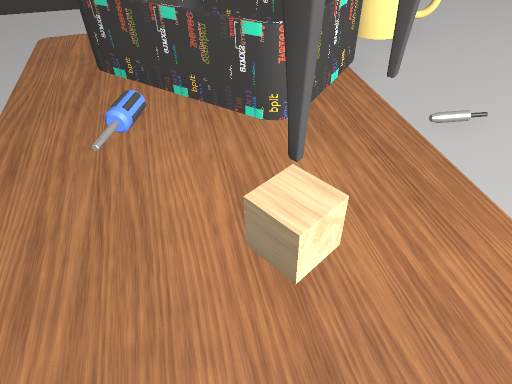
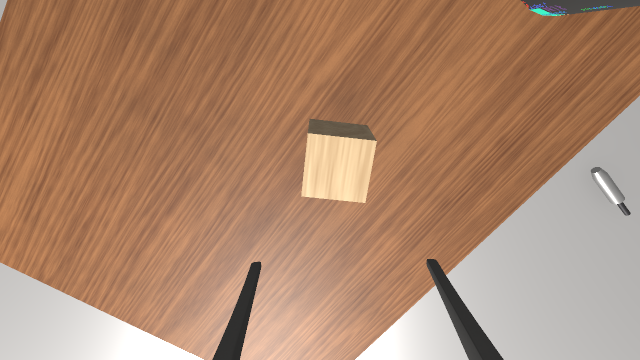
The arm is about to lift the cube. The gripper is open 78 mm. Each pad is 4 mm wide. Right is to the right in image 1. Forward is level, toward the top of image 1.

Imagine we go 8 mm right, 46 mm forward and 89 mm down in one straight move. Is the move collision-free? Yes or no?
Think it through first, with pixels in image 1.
Path of the gripper's tip: (351, 111) to (330, 195)
Height above the table: 103 mm to 14 mm
After 70 mm, a finger hits the cube at (294, 213).
Answer: No
